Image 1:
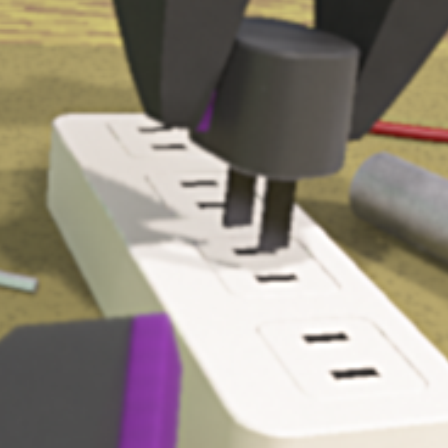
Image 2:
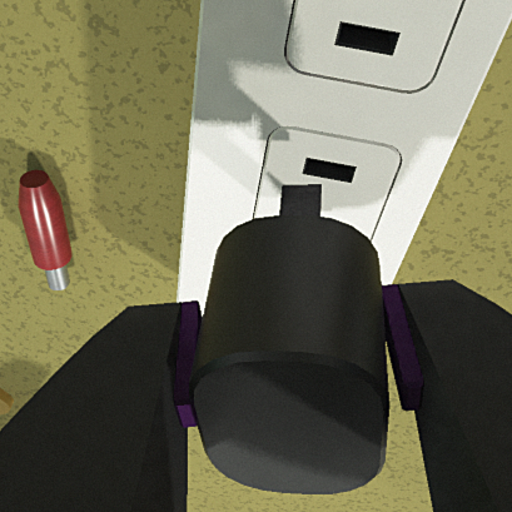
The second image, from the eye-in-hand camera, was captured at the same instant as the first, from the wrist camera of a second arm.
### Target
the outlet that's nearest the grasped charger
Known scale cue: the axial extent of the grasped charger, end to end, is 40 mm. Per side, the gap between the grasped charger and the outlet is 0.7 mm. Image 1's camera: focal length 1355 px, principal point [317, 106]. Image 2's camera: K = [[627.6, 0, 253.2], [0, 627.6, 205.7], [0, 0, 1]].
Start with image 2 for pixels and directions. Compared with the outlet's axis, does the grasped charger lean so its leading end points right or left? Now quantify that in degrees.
1.2° left
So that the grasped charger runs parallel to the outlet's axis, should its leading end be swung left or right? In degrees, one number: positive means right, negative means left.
1.2
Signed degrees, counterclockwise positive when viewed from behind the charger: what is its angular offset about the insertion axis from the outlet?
+13.5
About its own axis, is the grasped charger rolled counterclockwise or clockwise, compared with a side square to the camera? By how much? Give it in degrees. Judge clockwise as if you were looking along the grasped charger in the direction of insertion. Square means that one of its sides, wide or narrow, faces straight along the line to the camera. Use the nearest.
5.2° counterclockwise
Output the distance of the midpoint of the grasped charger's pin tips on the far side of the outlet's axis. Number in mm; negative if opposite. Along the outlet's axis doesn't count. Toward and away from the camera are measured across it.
-1
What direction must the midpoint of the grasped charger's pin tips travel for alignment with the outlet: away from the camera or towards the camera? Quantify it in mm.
1 mm away
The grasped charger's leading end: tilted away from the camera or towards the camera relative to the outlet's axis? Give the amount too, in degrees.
1.7° away
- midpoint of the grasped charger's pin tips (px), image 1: [254, 238]
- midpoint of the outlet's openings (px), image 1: [265, 264]
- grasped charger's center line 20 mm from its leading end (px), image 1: [266, 136]
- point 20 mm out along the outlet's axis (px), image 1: [276, 165]
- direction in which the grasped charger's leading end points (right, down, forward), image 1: [-0.12, 0.96, 0.25]
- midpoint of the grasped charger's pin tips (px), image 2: [303, 215]
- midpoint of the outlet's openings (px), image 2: [321, 197]
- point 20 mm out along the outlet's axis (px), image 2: [315, 286]
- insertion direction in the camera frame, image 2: [0.12, -0.68, 0.73]
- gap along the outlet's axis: 5 mm
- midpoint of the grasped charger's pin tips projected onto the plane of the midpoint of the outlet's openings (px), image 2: [305, 194]
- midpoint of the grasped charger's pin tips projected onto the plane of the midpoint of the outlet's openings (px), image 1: [251, 264]
